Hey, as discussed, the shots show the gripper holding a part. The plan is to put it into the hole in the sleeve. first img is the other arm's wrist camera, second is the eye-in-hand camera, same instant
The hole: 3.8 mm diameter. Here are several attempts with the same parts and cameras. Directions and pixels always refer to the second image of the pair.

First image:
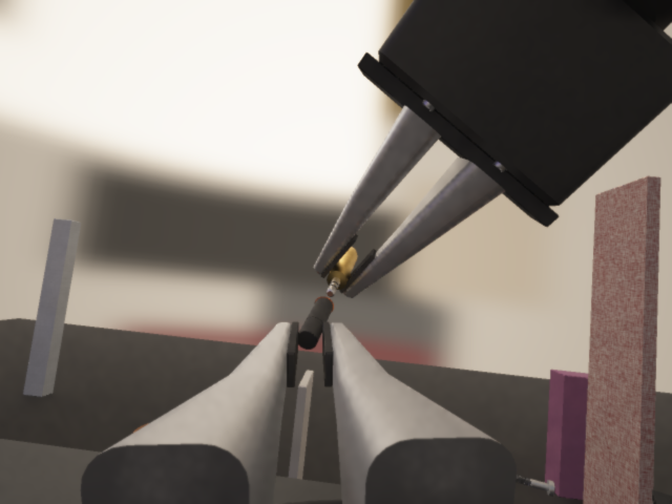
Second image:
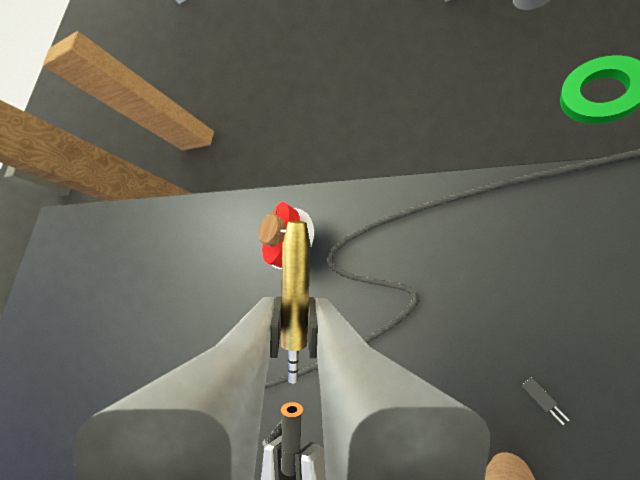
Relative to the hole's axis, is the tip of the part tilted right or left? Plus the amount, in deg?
0°
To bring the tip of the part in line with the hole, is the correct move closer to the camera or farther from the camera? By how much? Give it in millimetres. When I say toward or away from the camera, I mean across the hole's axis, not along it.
0 mm
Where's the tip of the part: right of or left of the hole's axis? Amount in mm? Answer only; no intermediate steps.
0 mm
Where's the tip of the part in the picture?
(292, 381)
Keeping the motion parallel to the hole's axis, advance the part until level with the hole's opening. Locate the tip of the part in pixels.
(292, 409)

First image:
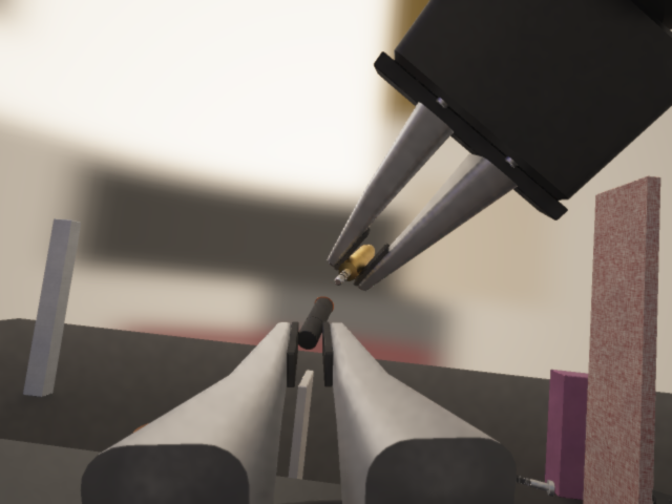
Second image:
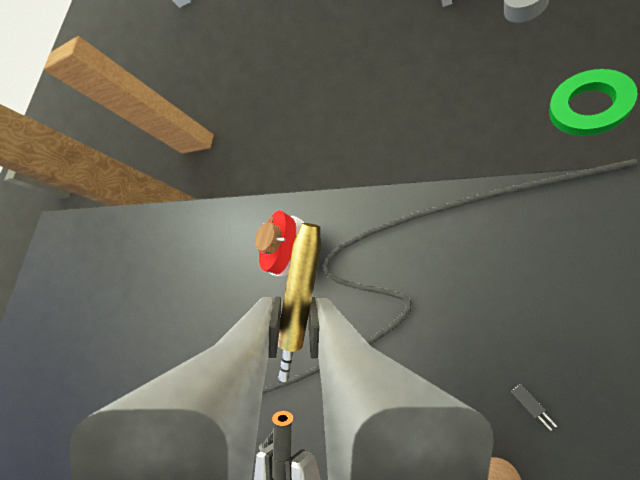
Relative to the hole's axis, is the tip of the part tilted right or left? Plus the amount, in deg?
8° left
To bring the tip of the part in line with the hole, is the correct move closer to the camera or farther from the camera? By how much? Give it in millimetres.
3 mm farther
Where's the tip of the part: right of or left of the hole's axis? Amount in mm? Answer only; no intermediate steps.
0 mm
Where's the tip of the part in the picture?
(283, 379)
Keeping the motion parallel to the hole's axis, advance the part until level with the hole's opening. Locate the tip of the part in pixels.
(282, 424)

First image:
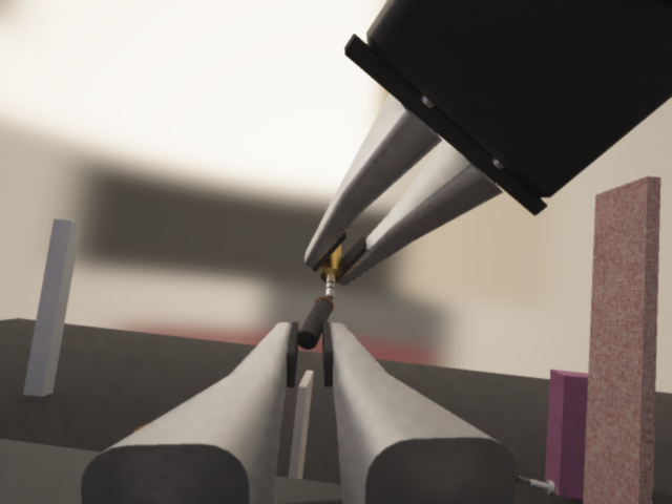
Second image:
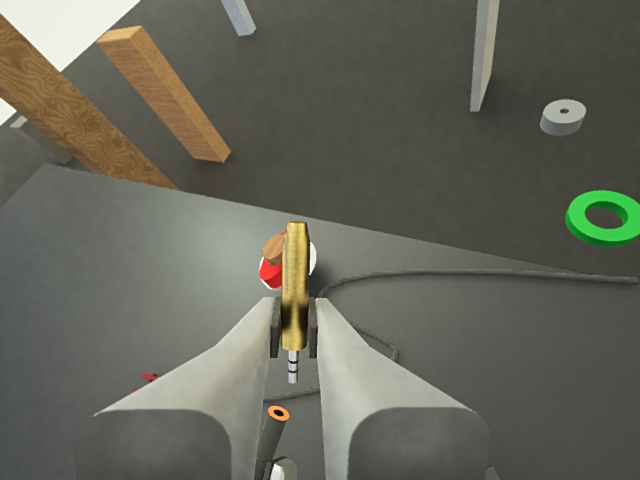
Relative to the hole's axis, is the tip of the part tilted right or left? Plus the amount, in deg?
17° right
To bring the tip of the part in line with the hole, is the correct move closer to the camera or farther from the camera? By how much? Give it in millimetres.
2 mm closer
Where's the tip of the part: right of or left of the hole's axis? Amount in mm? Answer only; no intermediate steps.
1 mm right
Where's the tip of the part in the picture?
(292, 381)
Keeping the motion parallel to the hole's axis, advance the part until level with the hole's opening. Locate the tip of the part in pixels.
(281, 411)

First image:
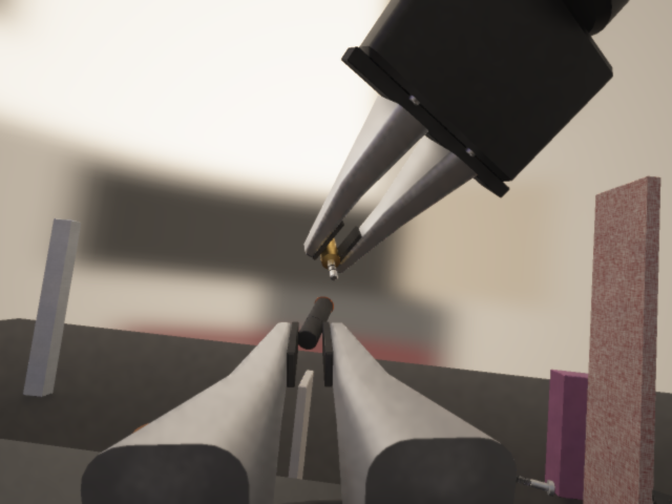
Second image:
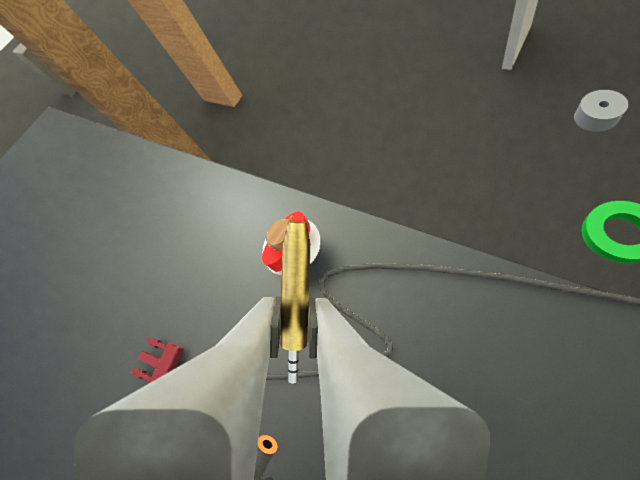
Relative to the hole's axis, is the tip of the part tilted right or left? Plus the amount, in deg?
21° right
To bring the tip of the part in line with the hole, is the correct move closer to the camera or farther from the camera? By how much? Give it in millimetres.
0 mm
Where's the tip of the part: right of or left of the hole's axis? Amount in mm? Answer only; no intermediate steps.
1 mm left
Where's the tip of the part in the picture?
(292, 381)
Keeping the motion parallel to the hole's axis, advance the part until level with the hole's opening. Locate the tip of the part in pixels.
(264, 442)

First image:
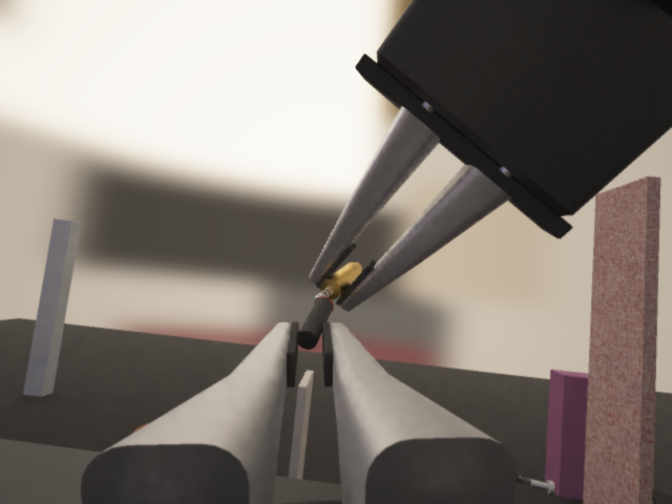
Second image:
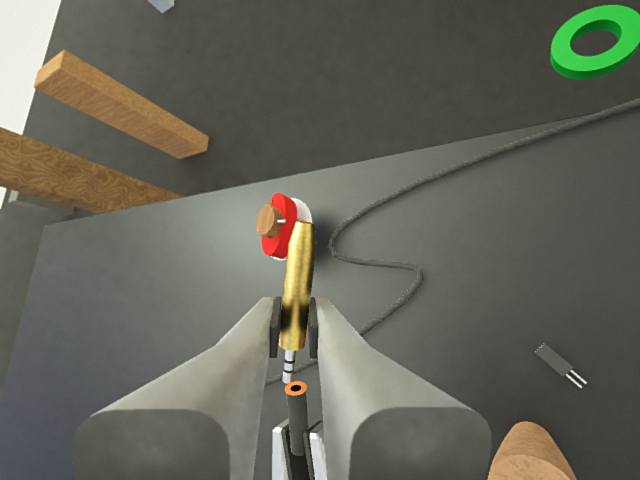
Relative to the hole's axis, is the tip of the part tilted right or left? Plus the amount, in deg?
10° left
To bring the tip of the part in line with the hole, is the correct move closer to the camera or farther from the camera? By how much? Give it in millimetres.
1 mm closer
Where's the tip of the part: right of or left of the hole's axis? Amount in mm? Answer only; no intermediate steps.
3 mm left
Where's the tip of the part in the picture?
(287, 381)
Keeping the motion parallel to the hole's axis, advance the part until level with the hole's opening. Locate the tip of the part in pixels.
(287, 387)
